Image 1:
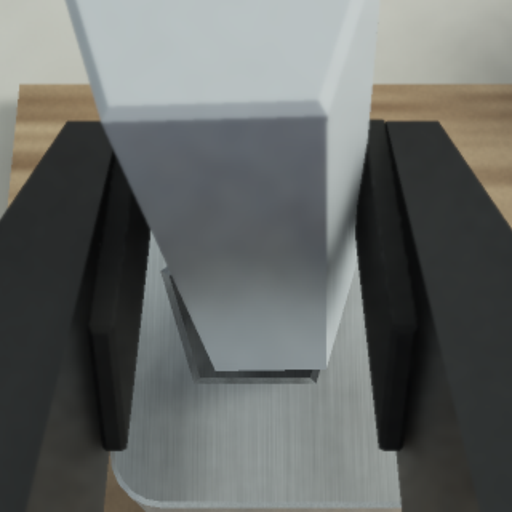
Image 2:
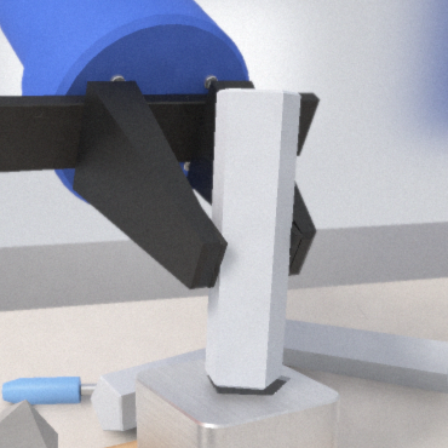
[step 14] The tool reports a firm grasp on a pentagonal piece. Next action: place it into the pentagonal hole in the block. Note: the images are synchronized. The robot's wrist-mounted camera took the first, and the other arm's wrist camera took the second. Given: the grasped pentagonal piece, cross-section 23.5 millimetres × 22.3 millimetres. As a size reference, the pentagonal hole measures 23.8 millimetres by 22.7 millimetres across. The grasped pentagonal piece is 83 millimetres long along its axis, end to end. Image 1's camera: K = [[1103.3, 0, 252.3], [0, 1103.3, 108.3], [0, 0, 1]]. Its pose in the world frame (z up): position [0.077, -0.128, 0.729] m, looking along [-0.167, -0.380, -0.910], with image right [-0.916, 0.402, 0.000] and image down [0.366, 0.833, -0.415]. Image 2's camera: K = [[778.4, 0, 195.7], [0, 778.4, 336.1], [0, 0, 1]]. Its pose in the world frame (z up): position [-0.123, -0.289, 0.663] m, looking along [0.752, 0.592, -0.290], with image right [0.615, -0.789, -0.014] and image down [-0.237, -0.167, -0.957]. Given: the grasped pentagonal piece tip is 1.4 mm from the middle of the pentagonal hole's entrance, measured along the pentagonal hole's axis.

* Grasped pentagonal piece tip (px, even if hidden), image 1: (270, 297)
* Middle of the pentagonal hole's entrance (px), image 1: (255, 301)
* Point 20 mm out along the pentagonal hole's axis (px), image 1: (255, 258)
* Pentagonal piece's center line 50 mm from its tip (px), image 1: (246, 160)
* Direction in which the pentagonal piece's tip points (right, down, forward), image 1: [0.06, 0.41, 0.91]
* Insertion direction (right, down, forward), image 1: [0.00, 0.41, 0.91]
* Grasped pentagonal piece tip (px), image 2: (242, 378)
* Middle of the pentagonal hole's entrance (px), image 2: (247, 381)
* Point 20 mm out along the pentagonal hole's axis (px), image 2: (247, 318)
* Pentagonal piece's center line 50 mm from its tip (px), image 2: (251, 212)
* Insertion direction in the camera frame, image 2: [0.01, 0.96, 0.29]
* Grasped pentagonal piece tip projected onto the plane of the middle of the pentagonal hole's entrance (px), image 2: (242, 382)
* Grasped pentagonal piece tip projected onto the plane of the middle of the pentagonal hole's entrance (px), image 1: (270, 299)
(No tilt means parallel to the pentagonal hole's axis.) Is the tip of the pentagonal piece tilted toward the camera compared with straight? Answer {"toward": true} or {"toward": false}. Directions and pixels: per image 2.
{"toward": true}
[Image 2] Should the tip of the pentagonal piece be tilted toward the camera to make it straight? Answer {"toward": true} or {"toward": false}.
{"toward": false}
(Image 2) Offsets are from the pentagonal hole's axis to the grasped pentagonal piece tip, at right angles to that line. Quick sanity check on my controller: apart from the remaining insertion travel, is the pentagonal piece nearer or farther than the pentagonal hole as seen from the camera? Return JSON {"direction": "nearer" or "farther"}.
{"direction": "nearer"}
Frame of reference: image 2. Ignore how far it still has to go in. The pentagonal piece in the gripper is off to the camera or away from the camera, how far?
To the camera, 1.3 mm.
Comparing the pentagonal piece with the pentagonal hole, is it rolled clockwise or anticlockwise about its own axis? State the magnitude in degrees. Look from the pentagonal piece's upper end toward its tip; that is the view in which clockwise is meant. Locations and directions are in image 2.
0 degrees
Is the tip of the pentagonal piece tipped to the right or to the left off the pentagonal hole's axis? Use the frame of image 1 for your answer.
Right
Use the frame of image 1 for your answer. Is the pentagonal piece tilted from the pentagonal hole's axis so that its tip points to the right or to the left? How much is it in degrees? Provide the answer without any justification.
Right, 3 degrees
